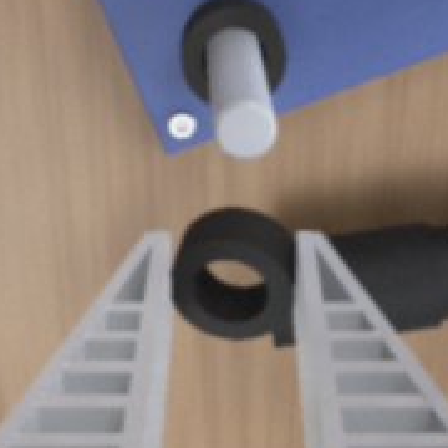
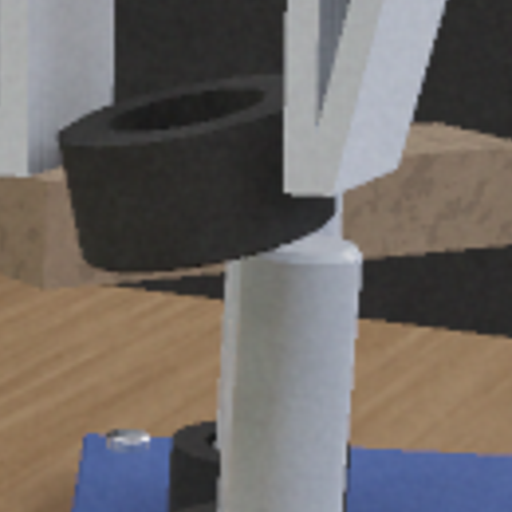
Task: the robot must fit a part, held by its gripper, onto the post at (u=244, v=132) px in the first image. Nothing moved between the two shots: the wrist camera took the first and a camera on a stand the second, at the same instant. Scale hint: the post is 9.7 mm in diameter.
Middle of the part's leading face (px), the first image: (239, 256)
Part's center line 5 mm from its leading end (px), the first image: (234, 274)
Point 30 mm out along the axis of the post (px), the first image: (258, 221)
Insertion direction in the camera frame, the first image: [-0.05, -0.52, 0.86]
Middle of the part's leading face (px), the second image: (209, 234)
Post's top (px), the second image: (302, 242)
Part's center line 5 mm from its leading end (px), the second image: (197, 168)
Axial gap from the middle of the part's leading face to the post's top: 3.9 mm
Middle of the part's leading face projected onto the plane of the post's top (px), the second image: (206, 285)
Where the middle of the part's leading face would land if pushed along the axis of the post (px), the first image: (238, 244)

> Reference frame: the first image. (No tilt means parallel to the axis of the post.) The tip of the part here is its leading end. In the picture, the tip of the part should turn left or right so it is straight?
left

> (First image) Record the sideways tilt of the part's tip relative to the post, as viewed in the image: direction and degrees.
Right, 13°

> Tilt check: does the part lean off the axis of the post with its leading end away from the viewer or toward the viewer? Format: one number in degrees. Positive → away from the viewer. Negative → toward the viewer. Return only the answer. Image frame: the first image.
-6

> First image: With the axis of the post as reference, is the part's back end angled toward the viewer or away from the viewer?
Away

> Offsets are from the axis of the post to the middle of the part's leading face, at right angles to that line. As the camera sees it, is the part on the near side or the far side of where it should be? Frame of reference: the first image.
the far side

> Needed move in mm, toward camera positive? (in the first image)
19.4 mm

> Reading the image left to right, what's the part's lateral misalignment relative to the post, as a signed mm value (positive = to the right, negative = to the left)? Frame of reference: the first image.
-3.3 mm

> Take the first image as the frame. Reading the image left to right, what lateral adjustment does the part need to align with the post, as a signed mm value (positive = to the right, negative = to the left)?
+3.3 mm

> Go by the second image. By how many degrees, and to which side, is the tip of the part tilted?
13° to the right
